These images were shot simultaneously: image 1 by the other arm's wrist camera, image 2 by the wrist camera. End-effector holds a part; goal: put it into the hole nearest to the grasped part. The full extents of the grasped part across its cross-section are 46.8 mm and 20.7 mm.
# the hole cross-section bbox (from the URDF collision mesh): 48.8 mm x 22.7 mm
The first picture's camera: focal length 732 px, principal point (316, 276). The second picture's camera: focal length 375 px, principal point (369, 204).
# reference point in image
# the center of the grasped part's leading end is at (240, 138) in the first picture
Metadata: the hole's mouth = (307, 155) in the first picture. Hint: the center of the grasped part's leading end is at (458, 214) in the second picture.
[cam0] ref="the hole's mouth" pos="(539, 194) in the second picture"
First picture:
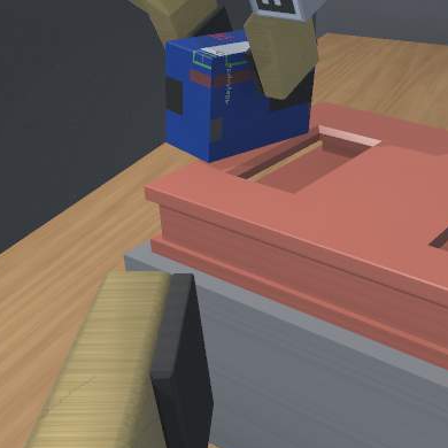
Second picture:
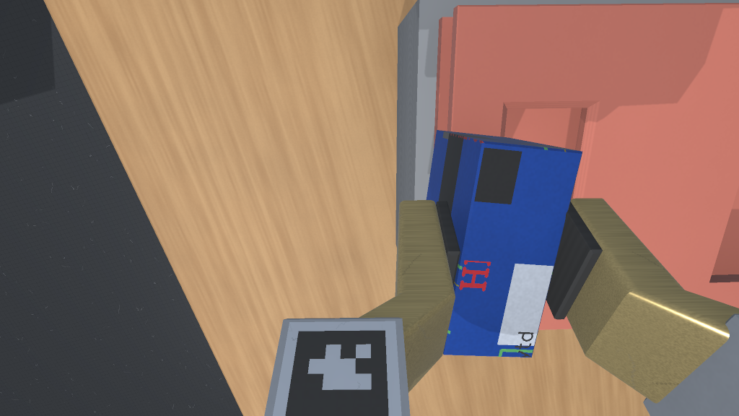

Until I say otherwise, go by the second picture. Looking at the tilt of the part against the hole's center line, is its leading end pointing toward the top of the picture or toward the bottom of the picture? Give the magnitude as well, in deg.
down, 3 degrees
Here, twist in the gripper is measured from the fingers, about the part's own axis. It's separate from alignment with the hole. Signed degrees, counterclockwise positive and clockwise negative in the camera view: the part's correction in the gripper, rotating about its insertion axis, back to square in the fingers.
7°
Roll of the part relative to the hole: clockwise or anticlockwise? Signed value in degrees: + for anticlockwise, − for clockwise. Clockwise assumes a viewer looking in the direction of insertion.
-7
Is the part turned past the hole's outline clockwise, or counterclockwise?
clockwise
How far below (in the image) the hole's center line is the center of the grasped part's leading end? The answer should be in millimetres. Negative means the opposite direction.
5
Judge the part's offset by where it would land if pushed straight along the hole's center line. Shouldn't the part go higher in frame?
Yes
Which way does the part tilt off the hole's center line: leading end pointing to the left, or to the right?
left
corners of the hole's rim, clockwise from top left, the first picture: (233, 172), (319, 127), (374, 141), (292, 190)
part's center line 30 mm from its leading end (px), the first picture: (244, 48)
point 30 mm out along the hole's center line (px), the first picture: (308, 65)
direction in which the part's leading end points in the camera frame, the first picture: [-0.10, 0.85, 0.52]
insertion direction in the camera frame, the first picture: [-0.02, 0.85, 0.53]
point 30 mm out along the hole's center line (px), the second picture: (603, 233)
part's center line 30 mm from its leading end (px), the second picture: (504, 254)
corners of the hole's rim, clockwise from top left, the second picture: (510, 109), (591, 108), (565, 267), (493, 269)
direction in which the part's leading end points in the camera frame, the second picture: [-0.10, -0.26, 0.96]
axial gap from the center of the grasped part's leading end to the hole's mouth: 2 mm
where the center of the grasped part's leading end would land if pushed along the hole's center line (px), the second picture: (456, 212)
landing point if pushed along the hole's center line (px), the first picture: (240, 144)
